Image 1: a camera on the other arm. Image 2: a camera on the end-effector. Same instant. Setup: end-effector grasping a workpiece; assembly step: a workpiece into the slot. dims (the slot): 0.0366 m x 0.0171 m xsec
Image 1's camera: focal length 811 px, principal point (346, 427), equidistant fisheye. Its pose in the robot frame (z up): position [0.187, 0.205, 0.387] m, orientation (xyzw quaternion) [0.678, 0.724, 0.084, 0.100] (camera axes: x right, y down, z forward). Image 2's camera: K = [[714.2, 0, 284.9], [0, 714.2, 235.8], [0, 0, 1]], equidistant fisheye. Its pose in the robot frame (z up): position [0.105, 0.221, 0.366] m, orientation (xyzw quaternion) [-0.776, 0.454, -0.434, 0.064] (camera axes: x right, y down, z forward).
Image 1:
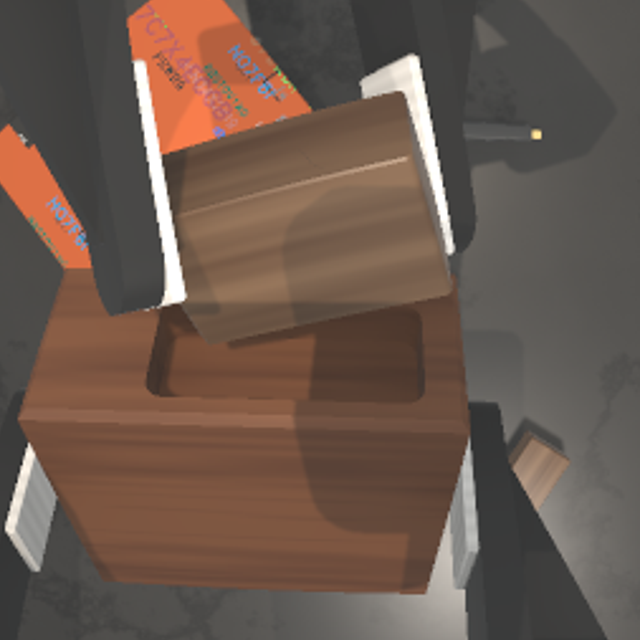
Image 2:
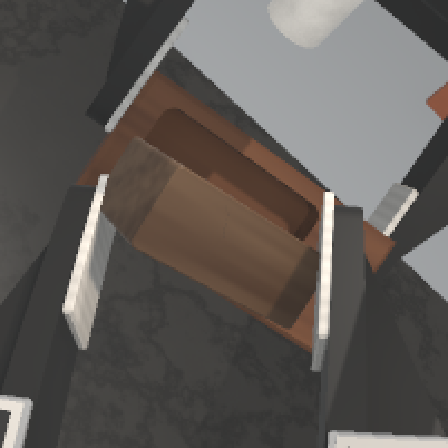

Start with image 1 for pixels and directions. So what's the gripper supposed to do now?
Swing the workpiece's rear end 18° to the right, pivoting on its leading end. Move the workpiece 5.3 mm to the left and 5.8 mm toward the viewer. Then slide it straight in.
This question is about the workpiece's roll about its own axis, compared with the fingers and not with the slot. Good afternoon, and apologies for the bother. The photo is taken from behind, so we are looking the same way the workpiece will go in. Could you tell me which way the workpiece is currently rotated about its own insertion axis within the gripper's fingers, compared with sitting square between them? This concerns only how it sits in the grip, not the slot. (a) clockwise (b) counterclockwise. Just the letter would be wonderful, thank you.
a
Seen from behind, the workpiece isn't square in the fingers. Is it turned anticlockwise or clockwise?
clockwise
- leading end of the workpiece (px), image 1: (325, 283)
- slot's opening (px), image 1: (286, 348)
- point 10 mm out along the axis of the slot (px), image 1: (284, 296)
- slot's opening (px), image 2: (223, 195)
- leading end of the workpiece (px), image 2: (186, 213)
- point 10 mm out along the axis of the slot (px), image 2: (231, 202)
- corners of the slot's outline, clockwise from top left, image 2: (170, 102), (324, 211), (273, 283), (117, 179)
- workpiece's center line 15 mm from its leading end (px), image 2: (220, 240)
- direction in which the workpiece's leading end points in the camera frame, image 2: [-0.48, -0.31, 0.82]
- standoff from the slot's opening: 6.4 mm
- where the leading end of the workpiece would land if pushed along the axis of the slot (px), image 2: (183, 208)
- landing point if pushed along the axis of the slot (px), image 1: (324, 315)
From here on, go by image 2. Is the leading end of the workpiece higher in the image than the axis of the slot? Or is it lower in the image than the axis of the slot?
lower
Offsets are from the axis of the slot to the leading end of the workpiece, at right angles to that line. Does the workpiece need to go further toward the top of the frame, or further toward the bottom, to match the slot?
Further toward the top
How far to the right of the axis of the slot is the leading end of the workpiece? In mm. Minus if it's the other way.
-7.6
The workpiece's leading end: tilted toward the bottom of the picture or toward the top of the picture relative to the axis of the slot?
up
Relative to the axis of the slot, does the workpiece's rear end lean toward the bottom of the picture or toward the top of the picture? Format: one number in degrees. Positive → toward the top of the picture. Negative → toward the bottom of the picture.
-9
